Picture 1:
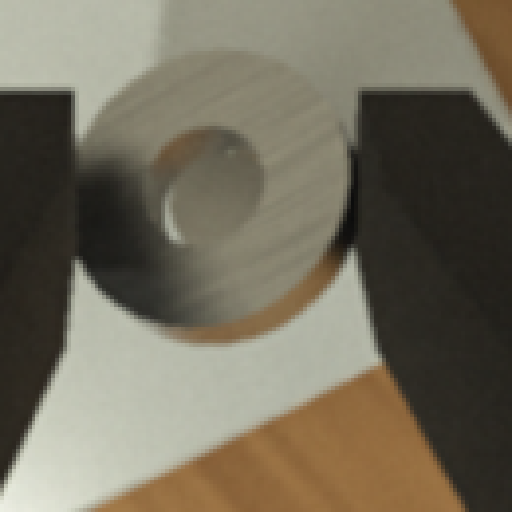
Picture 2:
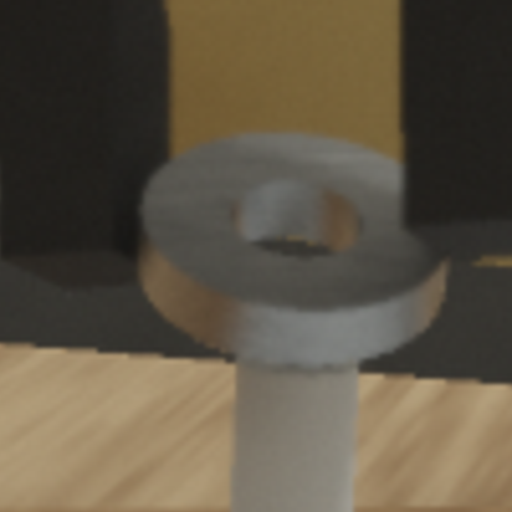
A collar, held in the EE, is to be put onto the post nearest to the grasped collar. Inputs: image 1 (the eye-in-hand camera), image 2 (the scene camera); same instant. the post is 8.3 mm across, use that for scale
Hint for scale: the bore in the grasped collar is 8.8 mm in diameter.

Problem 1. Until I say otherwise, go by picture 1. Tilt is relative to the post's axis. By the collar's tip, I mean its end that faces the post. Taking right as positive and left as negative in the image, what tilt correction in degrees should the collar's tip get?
-11°
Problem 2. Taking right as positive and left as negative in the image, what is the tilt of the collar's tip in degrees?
11°
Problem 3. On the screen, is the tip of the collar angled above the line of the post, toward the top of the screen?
No
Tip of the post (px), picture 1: (224, 205)
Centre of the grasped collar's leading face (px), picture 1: (223, 207)
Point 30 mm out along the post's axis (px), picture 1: (158, 239)
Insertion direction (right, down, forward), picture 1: [0.16, -0.07, 0.99]
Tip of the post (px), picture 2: (297, 362)
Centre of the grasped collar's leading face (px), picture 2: (290, 274)
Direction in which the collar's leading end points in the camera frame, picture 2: [-0.10, 0.84, 0.54]
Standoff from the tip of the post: 6.0 mm
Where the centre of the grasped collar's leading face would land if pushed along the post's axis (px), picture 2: (286, 362)
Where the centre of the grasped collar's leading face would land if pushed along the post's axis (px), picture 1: (233, 202)
